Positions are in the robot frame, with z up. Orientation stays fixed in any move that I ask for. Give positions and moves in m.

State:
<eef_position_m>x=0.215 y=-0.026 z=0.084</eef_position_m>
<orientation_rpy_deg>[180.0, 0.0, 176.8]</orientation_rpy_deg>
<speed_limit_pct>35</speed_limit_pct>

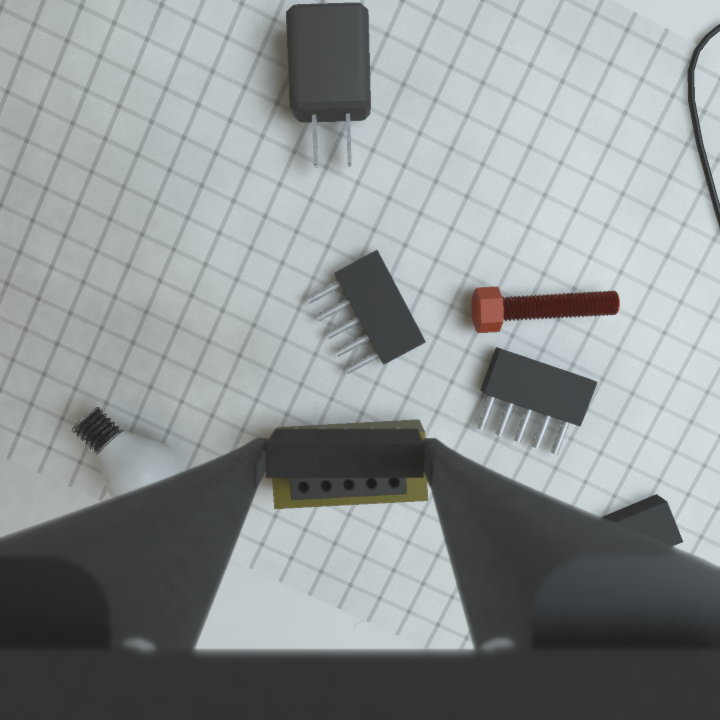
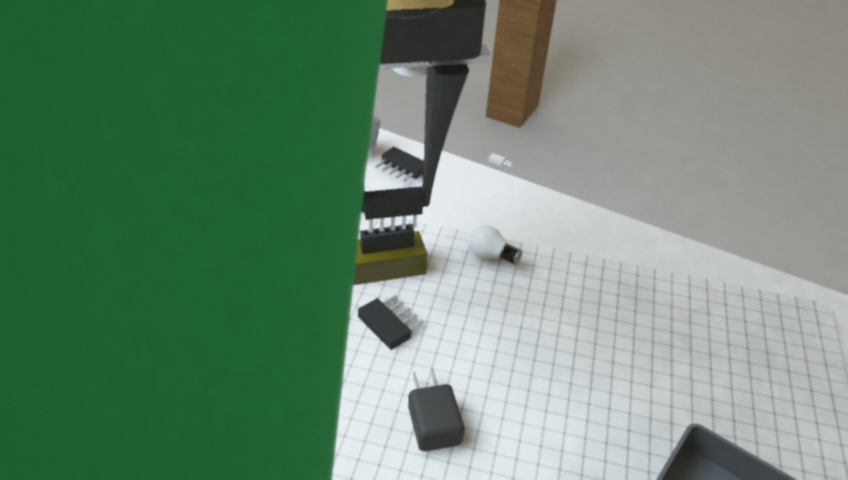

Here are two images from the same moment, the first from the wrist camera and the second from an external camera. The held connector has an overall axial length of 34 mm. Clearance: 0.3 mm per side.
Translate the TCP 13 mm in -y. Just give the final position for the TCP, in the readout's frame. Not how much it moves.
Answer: x=0.215 y=-0.039 z=0.084
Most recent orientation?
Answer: [180.0, 0.0, 176.8]
